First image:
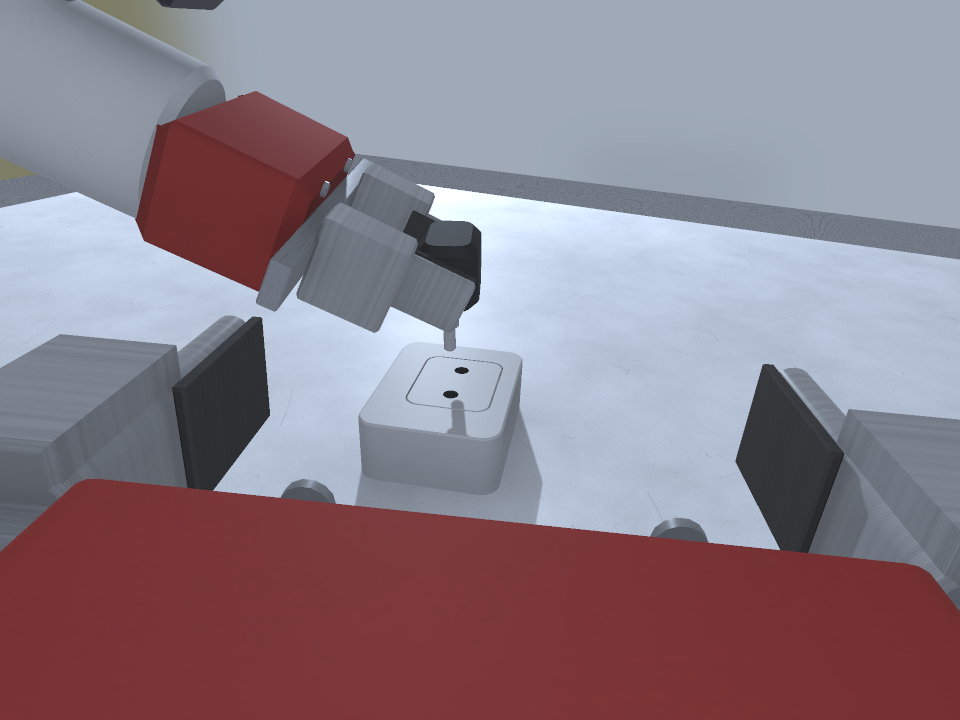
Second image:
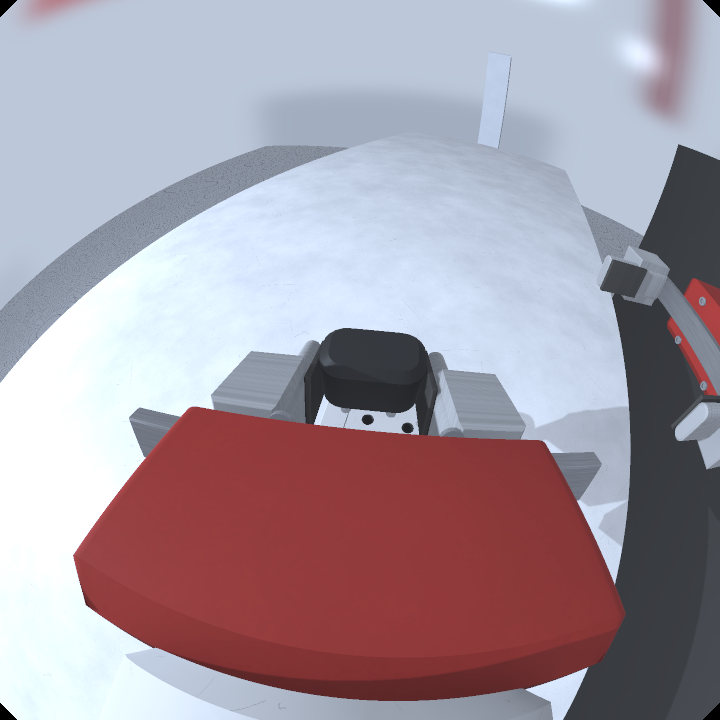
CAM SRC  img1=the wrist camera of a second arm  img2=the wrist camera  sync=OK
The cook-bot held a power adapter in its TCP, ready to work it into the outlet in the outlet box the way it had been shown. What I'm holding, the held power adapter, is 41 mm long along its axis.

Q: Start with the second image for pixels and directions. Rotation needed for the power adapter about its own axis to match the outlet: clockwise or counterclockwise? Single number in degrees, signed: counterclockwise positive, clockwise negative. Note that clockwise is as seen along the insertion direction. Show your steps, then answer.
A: Across its tip, its midline runs from x=341, y=408 to x=395, y=414
Matched to the outlet, that would run from x=341, y=405 to x=395, y=417
So it's rolled about 9° counterclockwise
Answer: -9
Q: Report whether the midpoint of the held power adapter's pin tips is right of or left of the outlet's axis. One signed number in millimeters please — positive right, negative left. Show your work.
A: Tip at x=368, y=411, outlet at x=387, y=423
Gap along the axis ≈ 14.2 mm
Pushed straight in, it lands at x=367, y=427
Its miss has a component of 19.6 px left
Scale that way ≈ 2.17 px/mm
Offset = 19.6 / 2.17 = 9.0 mm
Answer: -9.0
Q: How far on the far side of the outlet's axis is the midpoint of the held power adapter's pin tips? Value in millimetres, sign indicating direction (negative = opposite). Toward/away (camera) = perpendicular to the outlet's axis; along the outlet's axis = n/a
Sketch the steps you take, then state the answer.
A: The second image: tip at x=368, y=411, outlet at x=387, y=423
The first image: tip at x=451, y=337, outlet at x=456, y=382
Let g be the gap along the axis, d the offset away from the second image's camera, and s the offset to the right in the second image
s ≈ -9.0 mm
In the second image it looks 3.9 mm out along the axis: 0.48 g + 0.88 d + 0.06 s = 3.9
In the first image it looks 16.9 mm out along the axis: 0.87 g - 0.04 d - 0.49 s = 16.9
Solving: g = 14.2 mm, d = -2.7 mm
Answer: -2.7
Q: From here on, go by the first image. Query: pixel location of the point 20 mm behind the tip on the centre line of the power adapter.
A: x=450, y=288
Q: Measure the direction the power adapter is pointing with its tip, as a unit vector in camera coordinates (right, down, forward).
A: [0.00, 0.87, 0.50]
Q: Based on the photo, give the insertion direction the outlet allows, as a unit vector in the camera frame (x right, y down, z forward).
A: [-0.03, 0.88, 0.47]
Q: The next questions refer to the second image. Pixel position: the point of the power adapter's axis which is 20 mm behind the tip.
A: x=370, y=385
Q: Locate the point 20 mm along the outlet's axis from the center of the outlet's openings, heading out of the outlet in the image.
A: x=391, y=400
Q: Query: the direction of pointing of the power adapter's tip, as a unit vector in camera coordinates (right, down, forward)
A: [-0.02, 0.62, 0.78]
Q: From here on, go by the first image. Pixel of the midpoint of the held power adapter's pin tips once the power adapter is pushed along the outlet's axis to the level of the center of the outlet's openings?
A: x=451, y=370
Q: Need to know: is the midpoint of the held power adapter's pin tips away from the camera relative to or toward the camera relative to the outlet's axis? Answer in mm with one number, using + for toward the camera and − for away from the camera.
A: -9.2
